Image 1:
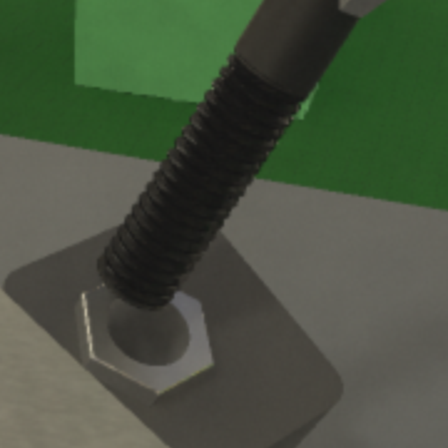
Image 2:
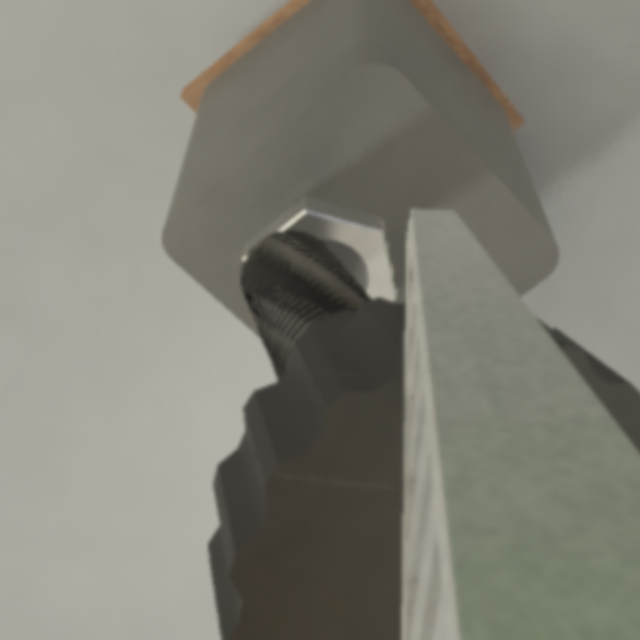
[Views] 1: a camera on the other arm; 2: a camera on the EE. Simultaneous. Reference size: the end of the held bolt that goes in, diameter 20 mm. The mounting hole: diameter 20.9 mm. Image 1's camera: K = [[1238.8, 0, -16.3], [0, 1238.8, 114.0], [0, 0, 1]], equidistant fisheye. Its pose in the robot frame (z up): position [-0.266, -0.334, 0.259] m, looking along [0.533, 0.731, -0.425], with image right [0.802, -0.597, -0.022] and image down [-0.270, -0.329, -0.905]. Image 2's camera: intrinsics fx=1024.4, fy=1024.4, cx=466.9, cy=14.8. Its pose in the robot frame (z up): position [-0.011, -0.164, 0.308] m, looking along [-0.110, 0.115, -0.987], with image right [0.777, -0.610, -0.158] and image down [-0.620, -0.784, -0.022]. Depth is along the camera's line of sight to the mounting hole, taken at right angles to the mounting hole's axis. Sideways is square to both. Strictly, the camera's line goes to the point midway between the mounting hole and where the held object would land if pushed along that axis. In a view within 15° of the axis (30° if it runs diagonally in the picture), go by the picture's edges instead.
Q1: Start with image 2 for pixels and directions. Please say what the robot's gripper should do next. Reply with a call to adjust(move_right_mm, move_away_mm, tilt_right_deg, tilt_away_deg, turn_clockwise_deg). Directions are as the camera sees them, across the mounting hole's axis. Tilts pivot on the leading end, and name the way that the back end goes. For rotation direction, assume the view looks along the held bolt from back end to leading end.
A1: adjust(7.1, 5.9, -10, 19, 0)
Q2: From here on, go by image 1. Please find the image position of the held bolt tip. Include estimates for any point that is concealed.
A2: (131, 284)
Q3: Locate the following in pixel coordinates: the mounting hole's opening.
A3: (148, 328)
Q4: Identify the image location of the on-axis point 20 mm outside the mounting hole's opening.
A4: (179, 279)
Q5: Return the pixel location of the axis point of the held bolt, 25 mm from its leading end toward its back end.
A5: (186, 201)
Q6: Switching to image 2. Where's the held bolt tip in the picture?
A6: (287, 274)
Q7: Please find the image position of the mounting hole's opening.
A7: (321, 280)
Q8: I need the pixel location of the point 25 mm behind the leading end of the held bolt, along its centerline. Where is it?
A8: (307, 307)
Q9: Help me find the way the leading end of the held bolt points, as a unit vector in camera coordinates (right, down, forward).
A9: [-0.32, 0.00, 0.95]
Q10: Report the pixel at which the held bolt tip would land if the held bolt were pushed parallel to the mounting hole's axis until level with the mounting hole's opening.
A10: (288, 256)
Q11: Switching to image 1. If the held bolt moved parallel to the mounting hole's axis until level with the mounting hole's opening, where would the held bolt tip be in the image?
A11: (122, 300)
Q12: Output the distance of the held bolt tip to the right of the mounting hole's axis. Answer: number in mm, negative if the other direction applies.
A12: -8.7
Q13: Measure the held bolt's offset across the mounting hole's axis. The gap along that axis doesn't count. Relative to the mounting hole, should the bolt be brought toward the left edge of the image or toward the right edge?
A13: It should be brought toward the right edge.
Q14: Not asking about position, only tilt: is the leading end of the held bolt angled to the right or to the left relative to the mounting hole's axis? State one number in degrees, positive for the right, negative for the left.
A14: -3
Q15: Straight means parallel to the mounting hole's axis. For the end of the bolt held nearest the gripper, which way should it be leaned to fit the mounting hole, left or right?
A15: left
